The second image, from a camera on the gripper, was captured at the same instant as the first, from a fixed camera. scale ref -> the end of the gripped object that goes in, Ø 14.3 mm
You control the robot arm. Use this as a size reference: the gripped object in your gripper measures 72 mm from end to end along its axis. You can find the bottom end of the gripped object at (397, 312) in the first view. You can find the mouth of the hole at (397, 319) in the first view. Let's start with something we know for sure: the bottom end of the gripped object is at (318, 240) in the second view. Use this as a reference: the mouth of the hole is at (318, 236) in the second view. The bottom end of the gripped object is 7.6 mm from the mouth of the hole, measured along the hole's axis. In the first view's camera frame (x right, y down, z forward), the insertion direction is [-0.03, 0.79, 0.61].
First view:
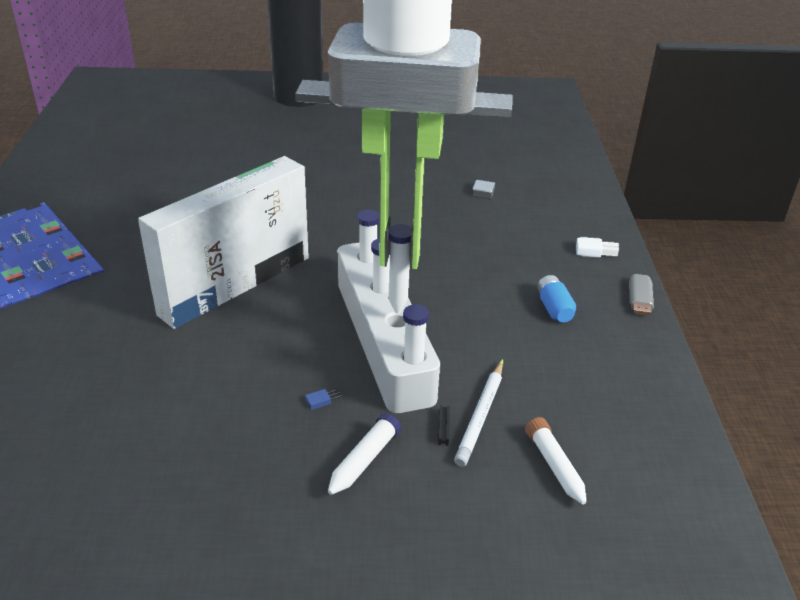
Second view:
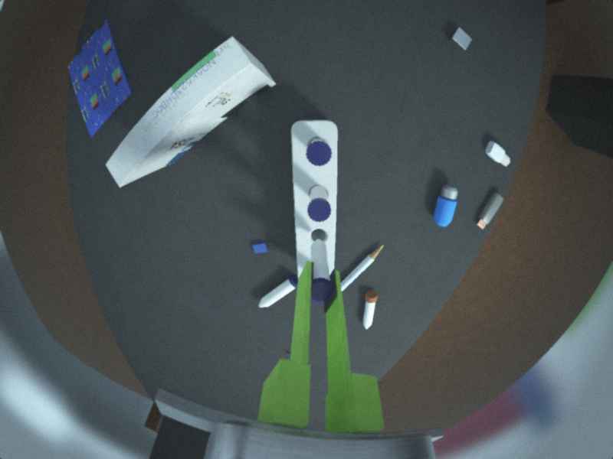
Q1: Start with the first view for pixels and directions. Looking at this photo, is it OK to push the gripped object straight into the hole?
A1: Yes. It's lined up and straight, so guide it straight in.
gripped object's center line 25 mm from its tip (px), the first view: (398, 285)
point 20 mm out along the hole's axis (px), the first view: (397, 298)
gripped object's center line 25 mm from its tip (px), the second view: (319, 255)
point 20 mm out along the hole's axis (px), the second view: (318, 247)
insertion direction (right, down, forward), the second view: [0.03, -0.45, 0.89]
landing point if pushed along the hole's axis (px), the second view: (318, 236)
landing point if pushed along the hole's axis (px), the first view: (397, 320)
